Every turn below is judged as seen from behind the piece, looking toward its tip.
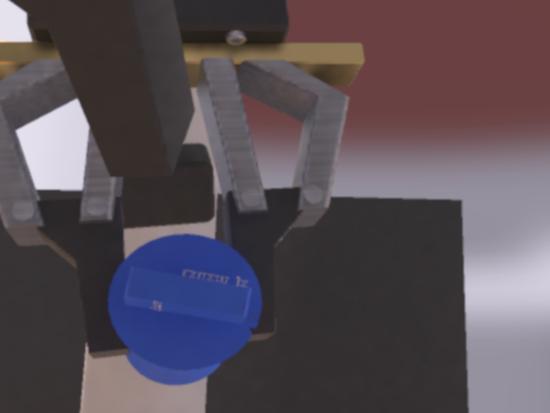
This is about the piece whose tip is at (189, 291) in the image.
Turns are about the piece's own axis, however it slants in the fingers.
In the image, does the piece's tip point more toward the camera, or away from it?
toward
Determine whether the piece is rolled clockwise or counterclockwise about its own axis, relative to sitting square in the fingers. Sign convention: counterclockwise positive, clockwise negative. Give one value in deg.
16
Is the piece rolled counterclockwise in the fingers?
yes
